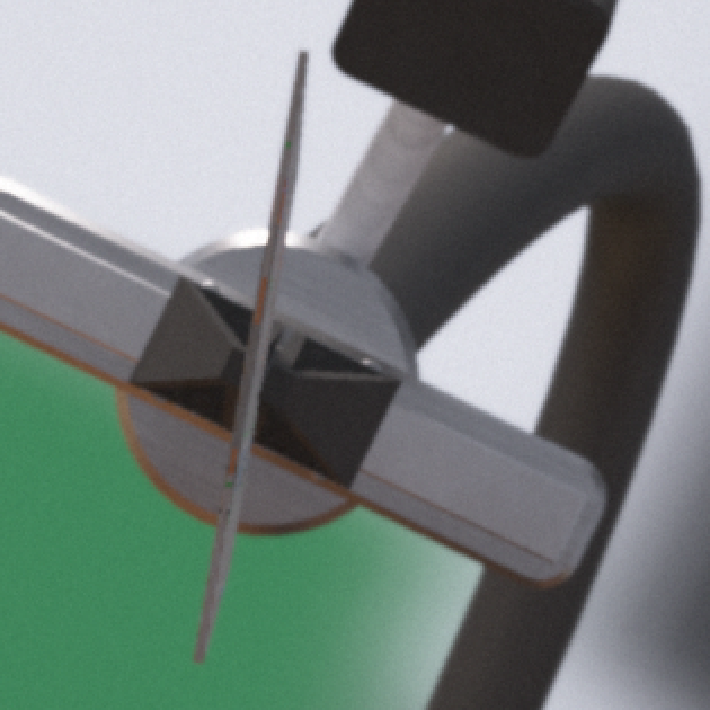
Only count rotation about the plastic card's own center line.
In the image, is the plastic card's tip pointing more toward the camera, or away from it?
Toward

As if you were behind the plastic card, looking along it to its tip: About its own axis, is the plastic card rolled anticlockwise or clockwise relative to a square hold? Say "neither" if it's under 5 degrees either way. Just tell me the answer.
Clockwise
